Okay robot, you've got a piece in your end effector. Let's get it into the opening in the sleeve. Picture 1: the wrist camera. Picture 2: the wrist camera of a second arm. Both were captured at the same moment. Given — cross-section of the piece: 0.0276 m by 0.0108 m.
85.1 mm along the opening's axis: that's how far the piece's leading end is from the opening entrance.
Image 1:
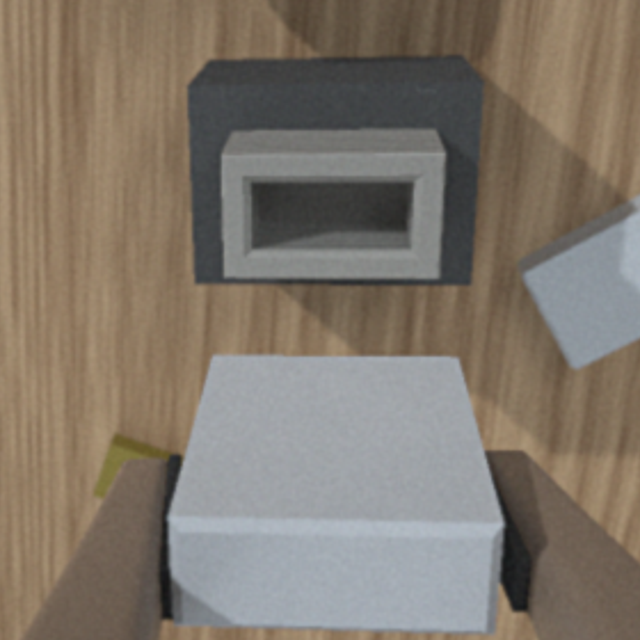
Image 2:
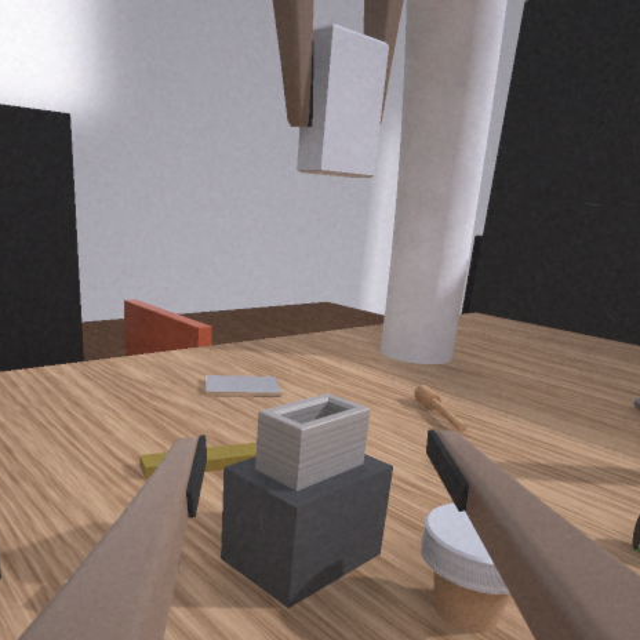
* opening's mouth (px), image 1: [331, 218]
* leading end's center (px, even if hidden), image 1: [333, 397]
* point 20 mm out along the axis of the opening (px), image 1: [330, 247]
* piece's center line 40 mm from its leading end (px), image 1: [333, 576]
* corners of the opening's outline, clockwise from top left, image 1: [250, 183], [415, 182], [412, 252], [251, 252]
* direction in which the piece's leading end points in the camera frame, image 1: [0.09, -0.39, 0.92]
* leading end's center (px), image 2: [336, 175]
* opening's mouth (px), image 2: [315, 409]
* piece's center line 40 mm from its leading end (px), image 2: [349, 38]
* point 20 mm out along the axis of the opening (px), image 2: [320, 360]
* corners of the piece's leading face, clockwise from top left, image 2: [300, 172], [320, 173], [369, 178], [350, 177]
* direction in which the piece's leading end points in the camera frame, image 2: [-0.06, 0.93, 0.36]
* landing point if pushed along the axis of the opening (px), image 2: [314, 409]
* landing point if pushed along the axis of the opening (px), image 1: [336, 217]
